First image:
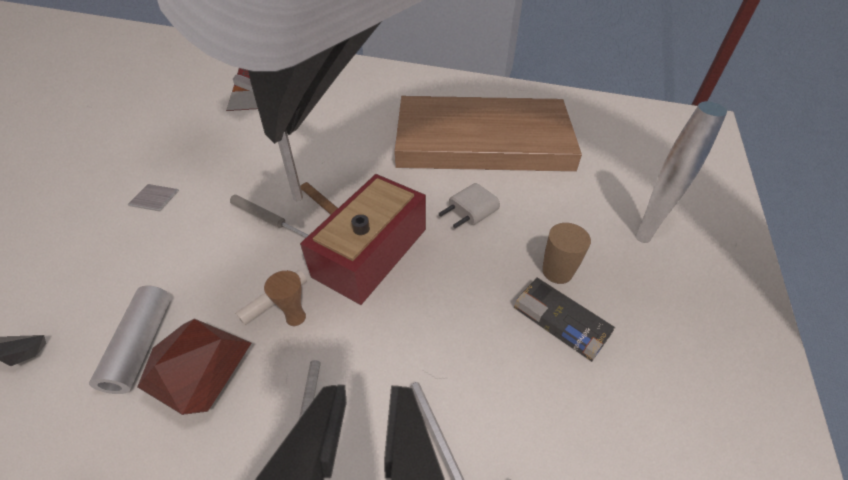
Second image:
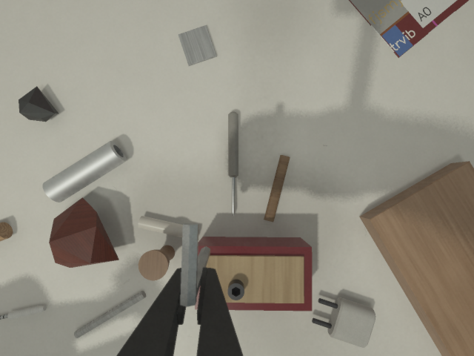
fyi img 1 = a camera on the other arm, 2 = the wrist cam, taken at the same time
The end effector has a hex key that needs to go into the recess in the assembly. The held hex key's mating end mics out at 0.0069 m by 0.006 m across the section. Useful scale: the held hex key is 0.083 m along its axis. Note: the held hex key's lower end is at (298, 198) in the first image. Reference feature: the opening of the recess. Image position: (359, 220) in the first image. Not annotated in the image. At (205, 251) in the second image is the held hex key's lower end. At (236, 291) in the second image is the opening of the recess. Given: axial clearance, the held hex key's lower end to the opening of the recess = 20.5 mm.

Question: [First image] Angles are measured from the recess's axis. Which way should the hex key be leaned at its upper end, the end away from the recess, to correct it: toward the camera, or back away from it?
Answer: Toward the camera
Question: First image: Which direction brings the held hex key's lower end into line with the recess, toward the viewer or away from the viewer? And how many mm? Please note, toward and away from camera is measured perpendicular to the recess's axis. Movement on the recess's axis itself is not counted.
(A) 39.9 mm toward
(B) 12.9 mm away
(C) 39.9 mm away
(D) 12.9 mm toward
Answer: D
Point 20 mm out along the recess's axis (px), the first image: (356, 200)
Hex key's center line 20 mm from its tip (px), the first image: (292, 176)
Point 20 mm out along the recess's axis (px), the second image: (235, 302)
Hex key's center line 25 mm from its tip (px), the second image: (202, 260)
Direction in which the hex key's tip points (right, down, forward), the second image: [-0.03, 0.05, 1.00]
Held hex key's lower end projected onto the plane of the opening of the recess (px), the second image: (209, 244)
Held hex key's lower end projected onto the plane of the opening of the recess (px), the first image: (304, 219)
